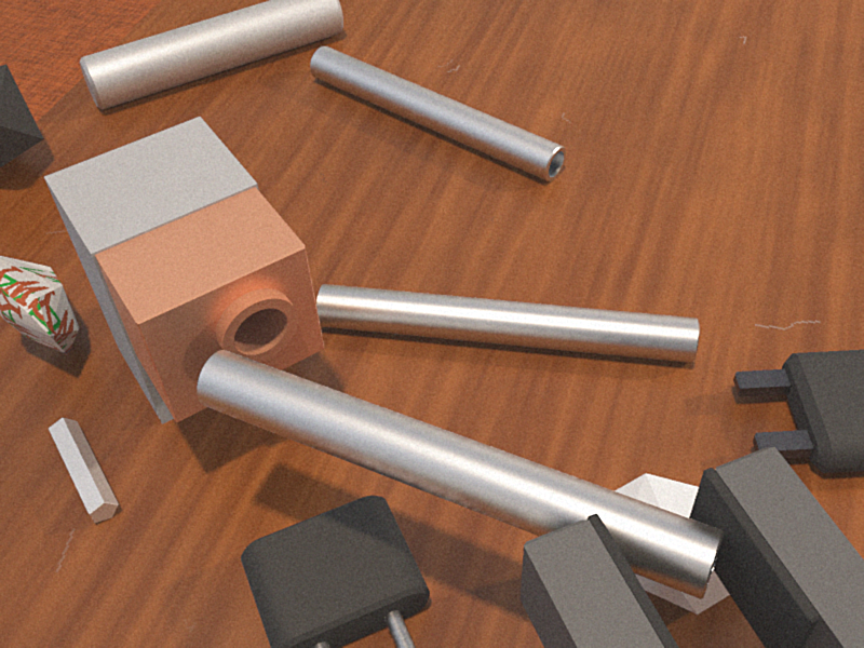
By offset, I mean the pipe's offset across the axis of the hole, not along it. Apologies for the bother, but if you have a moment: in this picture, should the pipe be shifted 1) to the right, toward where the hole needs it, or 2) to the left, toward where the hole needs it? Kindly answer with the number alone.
1
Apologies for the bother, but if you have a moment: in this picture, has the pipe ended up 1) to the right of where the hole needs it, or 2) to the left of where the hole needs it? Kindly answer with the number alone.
2
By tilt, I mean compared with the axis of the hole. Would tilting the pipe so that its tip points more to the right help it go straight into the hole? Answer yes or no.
yes
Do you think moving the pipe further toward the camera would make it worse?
Yes
